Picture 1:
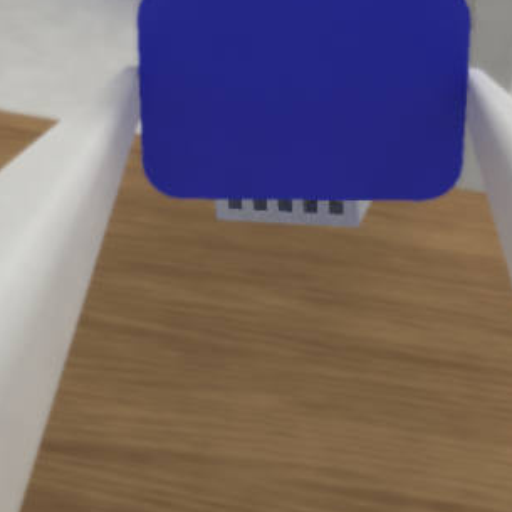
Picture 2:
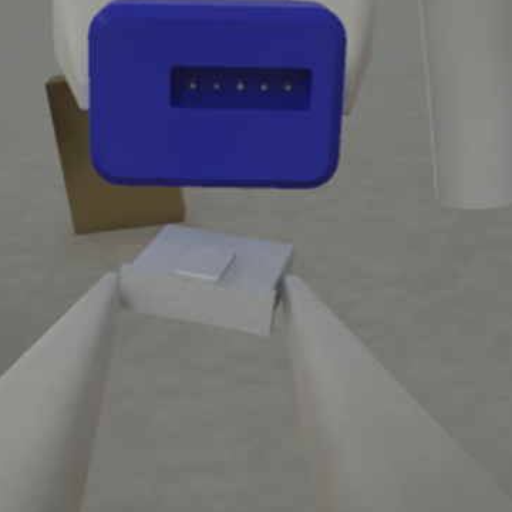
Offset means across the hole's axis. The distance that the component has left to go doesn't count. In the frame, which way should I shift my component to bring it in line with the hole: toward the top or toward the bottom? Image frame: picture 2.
top
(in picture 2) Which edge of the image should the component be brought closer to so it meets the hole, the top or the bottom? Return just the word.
top
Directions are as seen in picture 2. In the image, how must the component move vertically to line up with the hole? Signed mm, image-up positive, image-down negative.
+28.9 mm
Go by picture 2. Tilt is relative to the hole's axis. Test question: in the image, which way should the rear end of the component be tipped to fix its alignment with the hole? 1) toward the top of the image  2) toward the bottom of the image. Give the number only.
1
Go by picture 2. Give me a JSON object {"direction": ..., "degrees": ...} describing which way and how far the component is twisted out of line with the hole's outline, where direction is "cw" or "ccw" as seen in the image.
{"direction": "cw", "degrees": 4}
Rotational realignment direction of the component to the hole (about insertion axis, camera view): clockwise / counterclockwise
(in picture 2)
counterclockwise
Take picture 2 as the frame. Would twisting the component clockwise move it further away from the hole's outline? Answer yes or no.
Yes
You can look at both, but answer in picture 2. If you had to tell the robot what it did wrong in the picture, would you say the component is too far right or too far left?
I'd say it's too far left.
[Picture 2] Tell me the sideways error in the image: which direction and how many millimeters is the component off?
Left, 2.0 mm
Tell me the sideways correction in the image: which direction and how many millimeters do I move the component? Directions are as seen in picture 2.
Right, 2.0 mm
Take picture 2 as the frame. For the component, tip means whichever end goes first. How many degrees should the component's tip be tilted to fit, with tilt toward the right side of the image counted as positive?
-14°
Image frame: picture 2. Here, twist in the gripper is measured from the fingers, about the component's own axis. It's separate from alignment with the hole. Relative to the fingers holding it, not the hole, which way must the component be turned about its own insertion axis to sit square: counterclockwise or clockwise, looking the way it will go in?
Counterclockwise
